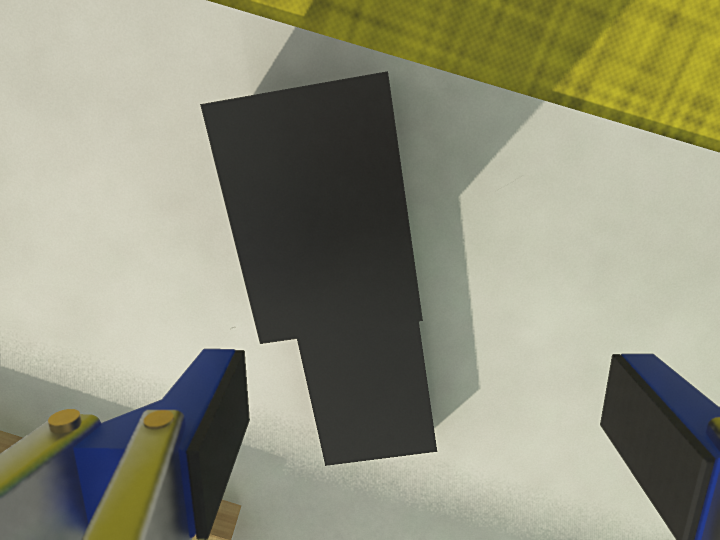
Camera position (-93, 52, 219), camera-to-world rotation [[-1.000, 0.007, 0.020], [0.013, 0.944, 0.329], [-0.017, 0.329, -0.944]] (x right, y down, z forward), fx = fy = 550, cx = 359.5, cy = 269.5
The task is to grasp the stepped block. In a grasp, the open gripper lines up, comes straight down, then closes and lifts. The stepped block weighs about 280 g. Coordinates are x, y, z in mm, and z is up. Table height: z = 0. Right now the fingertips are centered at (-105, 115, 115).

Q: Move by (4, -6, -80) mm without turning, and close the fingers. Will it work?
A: No
